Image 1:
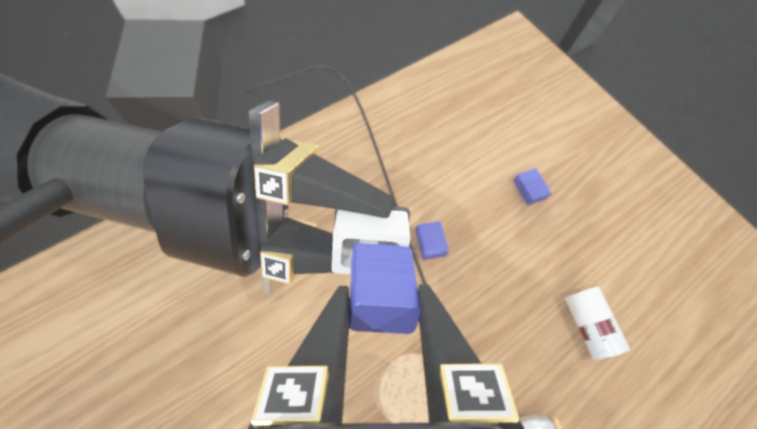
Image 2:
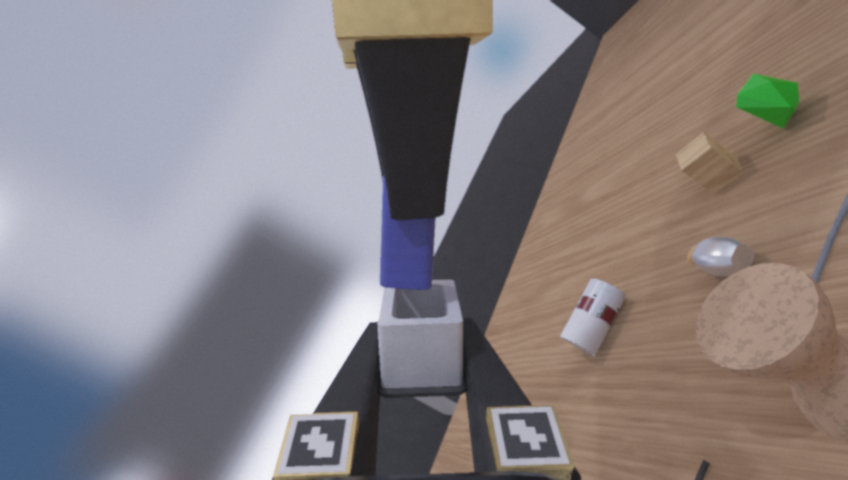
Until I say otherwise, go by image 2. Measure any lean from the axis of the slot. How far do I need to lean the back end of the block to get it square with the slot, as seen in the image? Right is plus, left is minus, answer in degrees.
-4.8°

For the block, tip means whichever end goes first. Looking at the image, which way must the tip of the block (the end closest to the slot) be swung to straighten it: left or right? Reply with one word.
right

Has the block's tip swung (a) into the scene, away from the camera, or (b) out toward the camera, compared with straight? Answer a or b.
b

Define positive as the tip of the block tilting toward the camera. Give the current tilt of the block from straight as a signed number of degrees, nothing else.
3.1

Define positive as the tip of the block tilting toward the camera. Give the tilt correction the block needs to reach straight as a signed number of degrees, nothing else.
-3.1

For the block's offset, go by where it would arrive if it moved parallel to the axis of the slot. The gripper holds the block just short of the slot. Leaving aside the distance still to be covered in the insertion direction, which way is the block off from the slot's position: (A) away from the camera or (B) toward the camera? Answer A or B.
A

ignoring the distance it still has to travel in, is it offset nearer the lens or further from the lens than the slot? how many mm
further from the lens, 4.9 mm

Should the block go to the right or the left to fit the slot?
It should go to the right.
